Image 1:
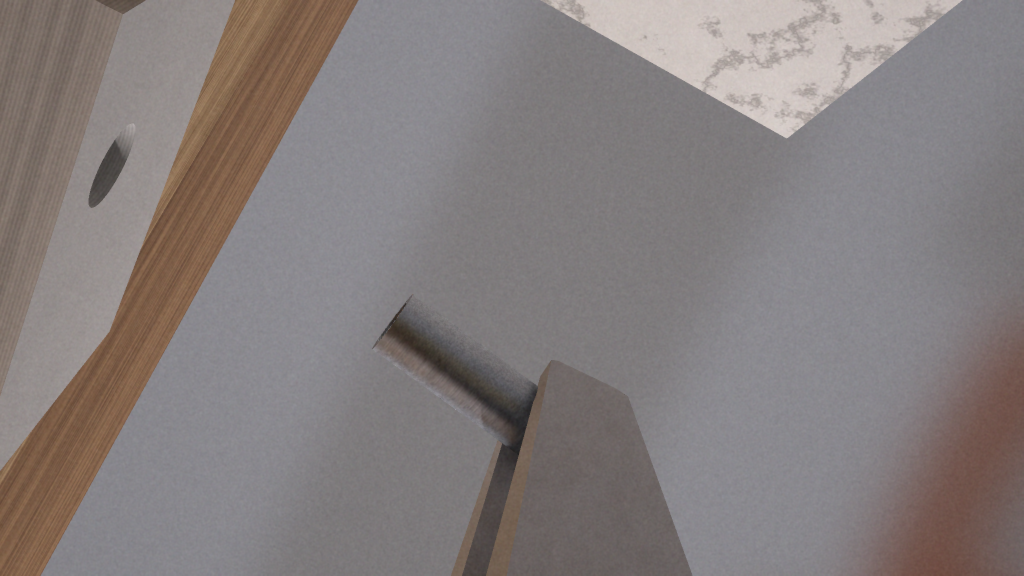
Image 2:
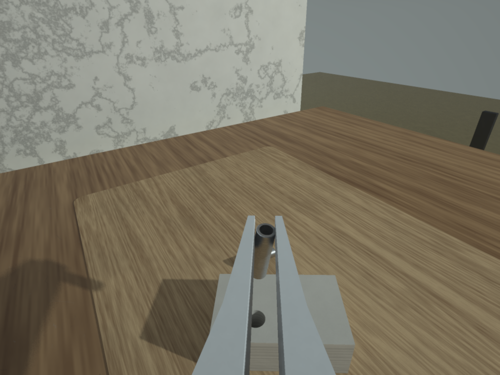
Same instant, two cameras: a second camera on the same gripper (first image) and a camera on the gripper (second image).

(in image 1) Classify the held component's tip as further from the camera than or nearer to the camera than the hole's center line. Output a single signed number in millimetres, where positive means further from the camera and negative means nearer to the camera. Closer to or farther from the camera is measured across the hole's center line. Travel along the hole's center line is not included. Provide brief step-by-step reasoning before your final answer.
Image 1: leading end at (392, 321), hole at (112, 165)
Image 2: leading end at (257, 271), hole at (255, 318)
Let g be the gap along the axis, d the offset away from image 1's camera, and s the offset downward in image 1
s ≈ 2.6 mm
In image 1 it looks 38.8 mm out along the axis: 0.98 g + 0.21 d = 38.8
In image 2 it looks 1.8 mm across the axis (right is positive): 0.57 d + 0.82 s = 1.8
Solving: g = 39.7 mm, d = -0.6 mm
Final answer: -0.6
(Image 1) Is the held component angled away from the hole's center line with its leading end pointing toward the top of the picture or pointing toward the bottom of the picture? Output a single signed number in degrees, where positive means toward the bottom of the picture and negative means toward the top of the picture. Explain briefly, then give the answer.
Leading end at (392, 321)
20 mm back along its center line: (513, 409)
If it were straight, that would be at (525, 384)
The difference has a component of 27.9 px toward the bottom of the picture
At about 7.45 px/mm, that's 27.9 / 7.45 = 3.7 mm
Its tail end leans asin(3.7 / 20) = 11° that way, so its leading end points toward the top of the picture
Final answer: -11
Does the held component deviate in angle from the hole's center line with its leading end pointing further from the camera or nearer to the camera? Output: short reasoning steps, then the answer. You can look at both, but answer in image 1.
If it were straight, the held component would be seen about 95° from end-on
It's seen about 93° from end-on
Its tail end leans 95 - 93 = 2° nearer to the camera, so its leading end points further from the camera
Final answer: Further
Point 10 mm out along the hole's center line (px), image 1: (188, 201)
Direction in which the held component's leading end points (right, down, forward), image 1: [-0.79, -0.60, -0.13]
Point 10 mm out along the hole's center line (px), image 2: (255, 307)
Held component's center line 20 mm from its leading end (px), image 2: (263, 245)
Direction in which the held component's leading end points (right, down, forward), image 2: [-0.10, 0.78, 0.61]
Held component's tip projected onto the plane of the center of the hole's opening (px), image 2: (258, 321)
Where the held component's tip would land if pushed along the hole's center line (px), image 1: (102, 184)
